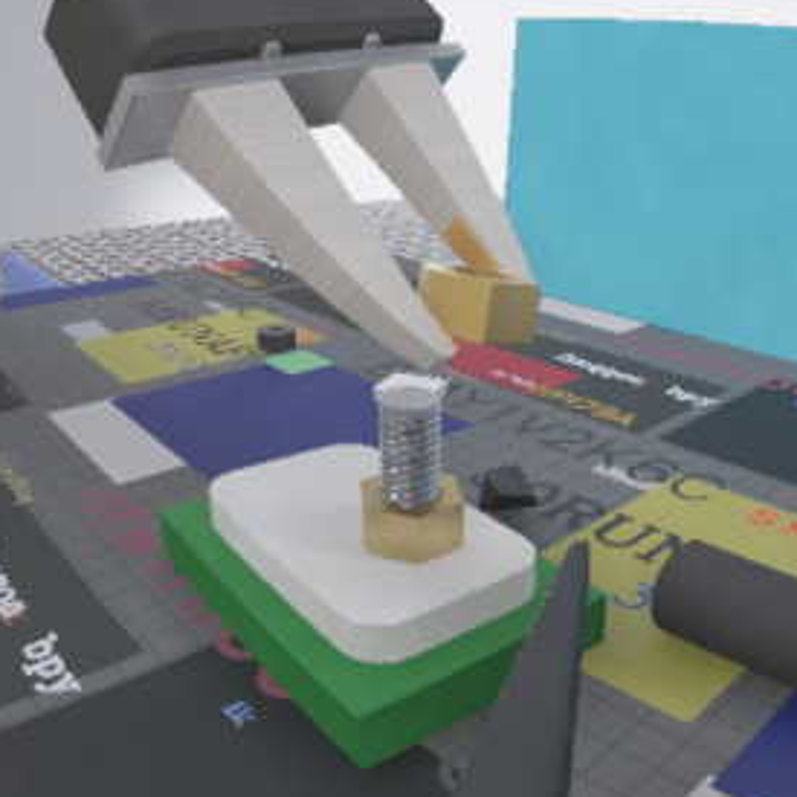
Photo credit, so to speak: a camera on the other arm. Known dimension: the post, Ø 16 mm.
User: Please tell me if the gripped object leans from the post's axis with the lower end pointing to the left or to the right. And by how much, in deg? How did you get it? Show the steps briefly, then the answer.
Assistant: Lower end at (471, 331)
10 mm back along its center line: (477, 288)
If it were straight, that would be at (472, 289)
The difference has a component of 5.5 px to the right
At about 4.38 px/mm, that's 5.5 / 4.38 = 1.3 mm
Its rear end leans asin(1.3 / 10) = 7° that way, so its lower end points to the left
=> Left, 7°

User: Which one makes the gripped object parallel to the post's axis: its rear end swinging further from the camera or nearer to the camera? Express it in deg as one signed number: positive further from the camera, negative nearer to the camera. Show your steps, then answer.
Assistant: If it were straight, the gripped object would be seen about 73° from end-on
It's seen about 81° from end-on
Its rear end leans 81 - 73 = 8° further from the camera, so its lower end points nearer to the camera
=> -8

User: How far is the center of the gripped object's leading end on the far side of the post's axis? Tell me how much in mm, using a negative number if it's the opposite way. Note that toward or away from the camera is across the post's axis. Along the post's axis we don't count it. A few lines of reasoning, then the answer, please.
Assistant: Lower end at (471, 331), post at (409, 396)
Gap along the axis ≈ 20.0 mm
Pushed straight on, it lands at (468, 412)
Its miss has a component of 15.4 px nearer to the camera
Scale that way ≈ 1.52 px/mm
Offset = 15.4 / 1.52 = 10.1 mm
=> -10.1

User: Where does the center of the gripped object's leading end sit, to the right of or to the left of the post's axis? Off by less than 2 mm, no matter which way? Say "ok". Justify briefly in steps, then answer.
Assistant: Lower end at (471, 331), post at (409, 396)
Gap along the axis ≈ 20.0 mm
Pushed straight on, it lands at (468, 412)
Its miss has a component of 59.2 px to the right
Scale that way ≈ 4.12 px/mm
Offset = 59.2 / 4.12 = 14.4 mm
=> Right
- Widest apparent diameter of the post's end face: 58 px
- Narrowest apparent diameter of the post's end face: 21 px
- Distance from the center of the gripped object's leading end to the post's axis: 17.6 mm
